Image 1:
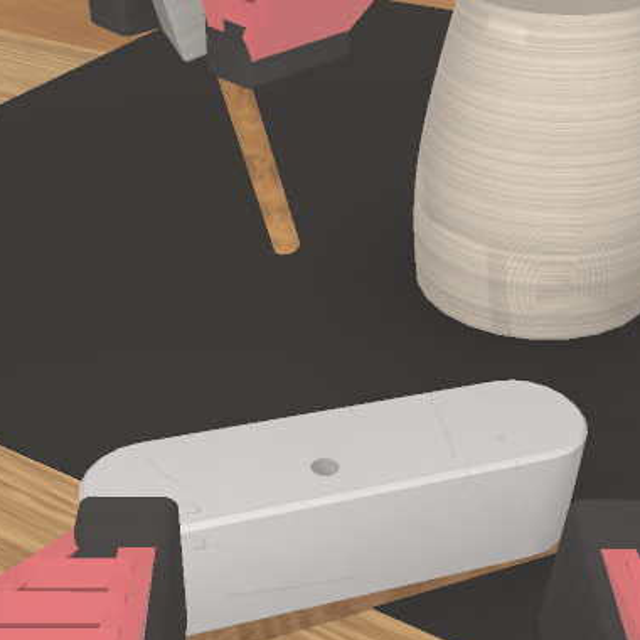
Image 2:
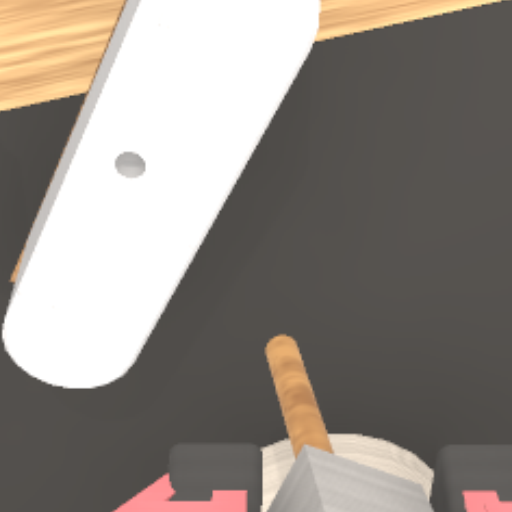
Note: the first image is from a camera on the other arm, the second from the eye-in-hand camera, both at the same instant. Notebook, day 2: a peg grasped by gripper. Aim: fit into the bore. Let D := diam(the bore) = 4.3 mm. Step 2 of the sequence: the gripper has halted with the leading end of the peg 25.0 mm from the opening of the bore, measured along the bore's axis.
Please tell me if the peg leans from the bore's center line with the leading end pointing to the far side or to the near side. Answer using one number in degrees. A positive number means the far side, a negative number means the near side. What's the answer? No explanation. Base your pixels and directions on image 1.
+7
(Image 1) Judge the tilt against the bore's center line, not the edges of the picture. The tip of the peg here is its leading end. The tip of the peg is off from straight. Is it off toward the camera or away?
away
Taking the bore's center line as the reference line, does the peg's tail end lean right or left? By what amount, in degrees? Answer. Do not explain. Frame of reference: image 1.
left, 16 deg
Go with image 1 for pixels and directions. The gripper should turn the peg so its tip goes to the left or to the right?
So the tip goes to the left.
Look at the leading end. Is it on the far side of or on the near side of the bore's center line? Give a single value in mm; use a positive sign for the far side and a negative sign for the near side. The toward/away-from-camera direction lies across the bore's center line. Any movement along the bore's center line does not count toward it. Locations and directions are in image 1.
+22.0
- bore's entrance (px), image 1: (325, 467)
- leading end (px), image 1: (287, 246)
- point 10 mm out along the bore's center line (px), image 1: (328, 413)
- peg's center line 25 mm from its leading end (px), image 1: (240, 99)
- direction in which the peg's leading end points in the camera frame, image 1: [0.23, 0.71, 0.66]
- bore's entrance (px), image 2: (130, 165)
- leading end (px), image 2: (281, 349)
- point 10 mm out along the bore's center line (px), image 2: (122, 207)
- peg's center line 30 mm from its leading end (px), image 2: (323, 484)
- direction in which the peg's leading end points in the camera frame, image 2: [-0.16, -0.45, 0.88]
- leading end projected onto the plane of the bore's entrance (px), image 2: (279, 231)
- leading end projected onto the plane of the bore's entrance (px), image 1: (283, 380)
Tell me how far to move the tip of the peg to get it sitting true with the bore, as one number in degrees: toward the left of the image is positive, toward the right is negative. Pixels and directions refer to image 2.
-5°
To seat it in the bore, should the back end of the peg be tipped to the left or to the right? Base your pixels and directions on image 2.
left
